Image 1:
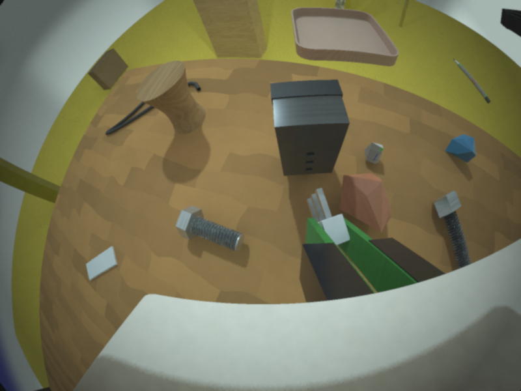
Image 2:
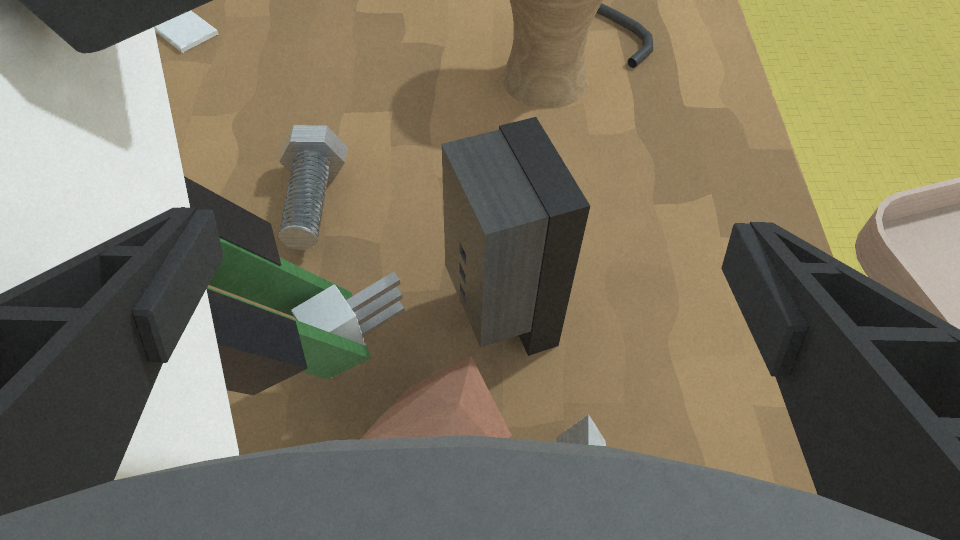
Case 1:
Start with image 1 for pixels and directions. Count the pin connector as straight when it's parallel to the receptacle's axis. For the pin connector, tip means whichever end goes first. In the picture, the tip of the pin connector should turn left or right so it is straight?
right
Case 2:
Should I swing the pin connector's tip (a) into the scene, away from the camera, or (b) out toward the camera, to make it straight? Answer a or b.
a
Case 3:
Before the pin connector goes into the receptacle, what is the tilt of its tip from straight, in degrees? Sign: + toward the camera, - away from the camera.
+7°
